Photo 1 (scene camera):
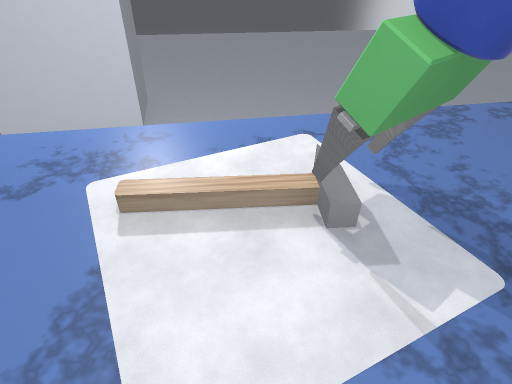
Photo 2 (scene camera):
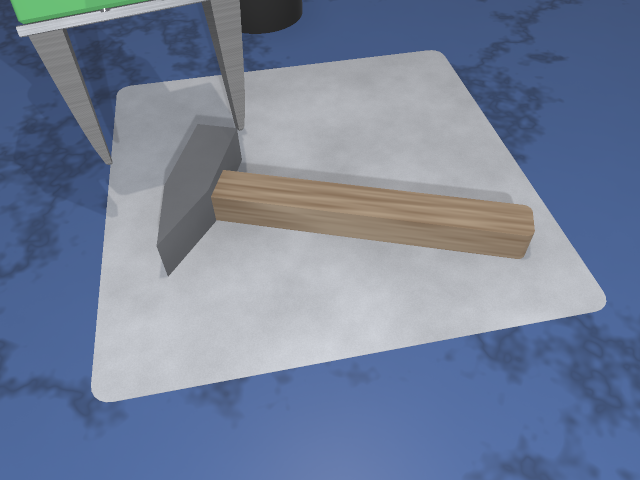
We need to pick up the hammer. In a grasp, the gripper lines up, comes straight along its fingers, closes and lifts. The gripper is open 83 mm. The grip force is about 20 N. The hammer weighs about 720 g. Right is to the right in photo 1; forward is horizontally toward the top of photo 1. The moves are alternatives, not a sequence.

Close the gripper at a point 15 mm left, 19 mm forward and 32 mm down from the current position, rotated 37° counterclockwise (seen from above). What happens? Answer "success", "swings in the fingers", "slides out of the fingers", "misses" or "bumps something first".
bumps something first

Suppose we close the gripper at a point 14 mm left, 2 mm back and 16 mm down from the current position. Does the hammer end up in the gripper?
No.

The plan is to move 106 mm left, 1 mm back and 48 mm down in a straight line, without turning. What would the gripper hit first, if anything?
The hammer
